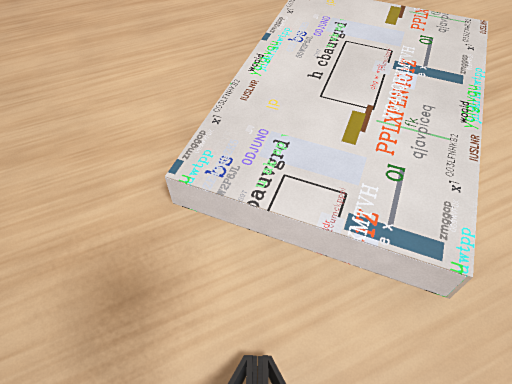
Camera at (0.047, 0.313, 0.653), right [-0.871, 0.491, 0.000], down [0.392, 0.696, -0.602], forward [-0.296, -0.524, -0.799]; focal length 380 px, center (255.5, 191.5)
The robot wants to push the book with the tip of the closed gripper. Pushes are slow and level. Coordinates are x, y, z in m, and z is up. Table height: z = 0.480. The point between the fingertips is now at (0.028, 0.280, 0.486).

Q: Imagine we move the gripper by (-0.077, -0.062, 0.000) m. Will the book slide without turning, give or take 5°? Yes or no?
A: Yes

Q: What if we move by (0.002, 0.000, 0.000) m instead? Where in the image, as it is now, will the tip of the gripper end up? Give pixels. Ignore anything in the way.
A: (253, 365)

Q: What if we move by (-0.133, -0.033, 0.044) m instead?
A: (470, 124)

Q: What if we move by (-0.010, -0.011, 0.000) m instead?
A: (266, 327)

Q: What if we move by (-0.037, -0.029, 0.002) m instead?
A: (295, 263)
